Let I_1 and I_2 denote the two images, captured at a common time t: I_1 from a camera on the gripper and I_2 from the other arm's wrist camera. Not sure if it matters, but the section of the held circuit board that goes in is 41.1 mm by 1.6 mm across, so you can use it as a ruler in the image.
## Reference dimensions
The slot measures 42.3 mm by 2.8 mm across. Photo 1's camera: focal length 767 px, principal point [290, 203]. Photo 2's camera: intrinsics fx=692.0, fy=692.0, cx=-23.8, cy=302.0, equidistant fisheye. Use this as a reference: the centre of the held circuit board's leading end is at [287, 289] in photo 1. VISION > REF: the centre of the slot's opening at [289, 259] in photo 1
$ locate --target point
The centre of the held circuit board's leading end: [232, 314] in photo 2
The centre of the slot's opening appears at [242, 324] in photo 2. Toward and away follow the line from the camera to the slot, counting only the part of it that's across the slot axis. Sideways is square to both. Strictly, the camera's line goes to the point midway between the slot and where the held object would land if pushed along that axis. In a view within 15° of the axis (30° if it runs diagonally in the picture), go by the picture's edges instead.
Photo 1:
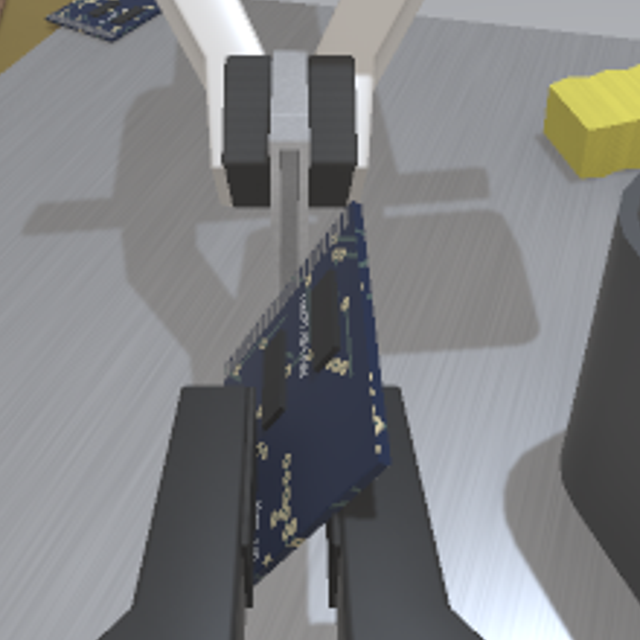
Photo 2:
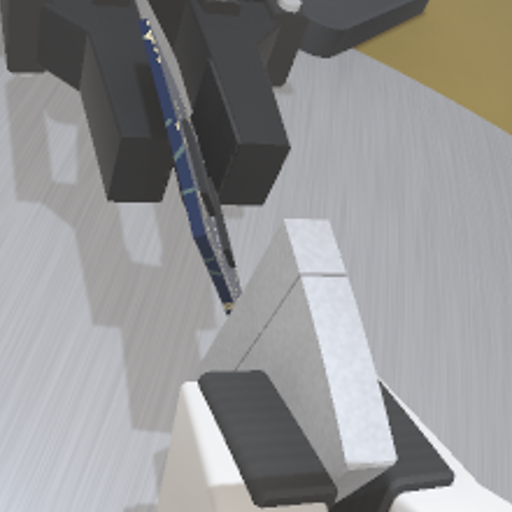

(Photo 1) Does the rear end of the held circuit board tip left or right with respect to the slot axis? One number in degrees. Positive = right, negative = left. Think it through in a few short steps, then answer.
Leading end at [287, 289]
30 mm back along its center line: [287, 456]
If it were straight, that would be at [287, 456]
The difference has a component of 0.0 px left
At about 7.79 px/mm, that's 0.0 / 7.79 = 0.0 mm
Its rear end leans asin(0.0 / 30) = 0° that way
So: 0
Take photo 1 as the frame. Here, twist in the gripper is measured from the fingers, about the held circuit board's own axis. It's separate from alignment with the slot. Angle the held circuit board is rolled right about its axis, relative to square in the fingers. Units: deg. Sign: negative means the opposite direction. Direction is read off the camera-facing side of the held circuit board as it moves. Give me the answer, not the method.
+29
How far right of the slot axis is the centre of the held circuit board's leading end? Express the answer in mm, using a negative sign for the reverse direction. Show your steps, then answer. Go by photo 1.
Leading end at [287, 289], slot at [289, 259]
Gap along the axis ≈ 3.5 mm
Pushed straight in, it lands at [287, 274]
Its miss has a component of 1.8 px left
Scale that way ≈ 6.21 px/mm
Offset = 1.8 / 6.21 = 0.3 mm
So: -0.3
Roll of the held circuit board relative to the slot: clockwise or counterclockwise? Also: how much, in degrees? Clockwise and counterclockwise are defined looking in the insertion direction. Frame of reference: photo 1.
Clockwise, 29°
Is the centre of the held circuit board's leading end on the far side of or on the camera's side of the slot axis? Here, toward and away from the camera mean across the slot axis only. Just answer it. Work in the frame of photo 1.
Far side
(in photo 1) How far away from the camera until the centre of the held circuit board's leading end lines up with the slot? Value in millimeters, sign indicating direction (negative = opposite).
-3.4
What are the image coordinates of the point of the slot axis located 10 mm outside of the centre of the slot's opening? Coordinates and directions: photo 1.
[289, 304]
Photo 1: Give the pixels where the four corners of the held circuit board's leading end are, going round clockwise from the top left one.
[351, 200], [360, 204], [234, 364], [226, 361]
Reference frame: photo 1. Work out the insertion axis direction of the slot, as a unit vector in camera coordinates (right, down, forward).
[0.00, -0.62, 0.78]
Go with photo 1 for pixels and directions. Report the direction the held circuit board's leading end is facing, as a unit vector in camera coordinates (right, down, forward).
[0.00, -0.62, 0.78]
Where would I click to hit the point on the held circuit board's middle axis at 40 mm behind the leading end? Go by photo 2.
[182, 115]
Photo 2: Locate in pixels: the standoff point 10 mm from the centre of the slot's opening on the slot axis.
[228, 262]
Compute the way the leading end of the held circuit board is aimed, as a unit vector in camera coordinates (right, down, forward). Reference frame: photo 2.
[0.00, 0.85, -0.53]
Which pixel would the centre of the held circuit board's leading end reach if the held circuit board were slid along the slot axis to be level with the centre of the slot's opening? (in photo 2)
[236, 336]
